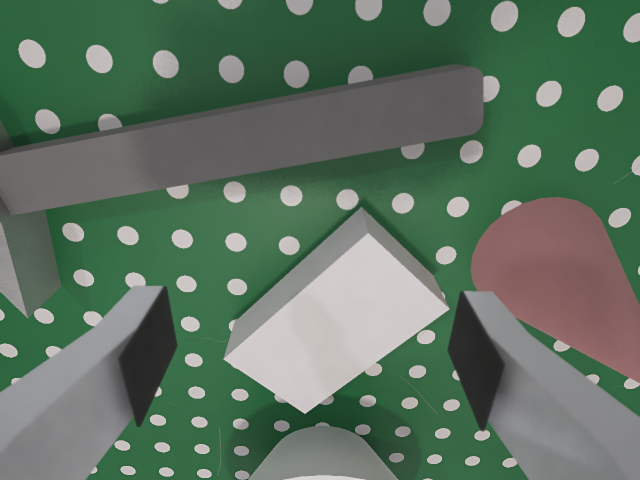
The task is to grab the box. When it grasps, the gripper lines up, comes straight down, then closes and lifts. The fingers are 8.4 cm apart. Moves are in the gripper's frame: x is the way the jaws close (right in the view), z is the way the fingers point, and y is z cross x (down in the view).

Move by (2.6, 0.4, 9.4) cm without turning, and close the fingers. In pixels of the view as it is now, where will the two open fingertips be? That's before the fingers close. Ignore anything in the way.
(283, 210) and (446, 213)

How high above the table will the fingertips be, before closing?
0.9 cm

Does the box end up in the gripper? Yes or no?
No
